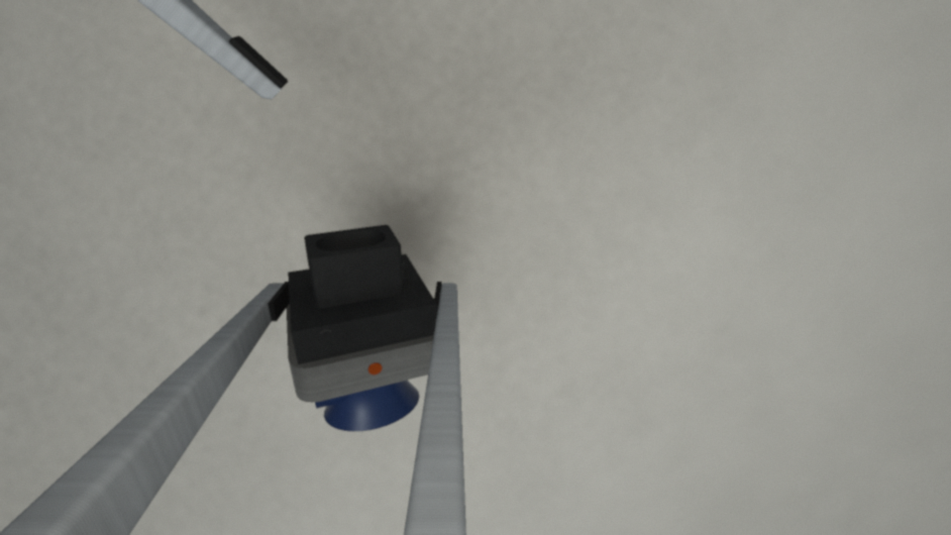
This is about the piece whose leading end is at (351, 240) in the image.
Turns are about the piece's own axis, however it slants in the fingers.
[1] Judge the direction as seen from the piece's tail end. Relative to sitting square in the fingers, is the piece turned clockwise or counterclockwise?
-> clockwise

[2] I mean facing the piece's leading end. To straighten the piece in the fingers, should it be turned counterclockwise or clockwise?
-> clockwise
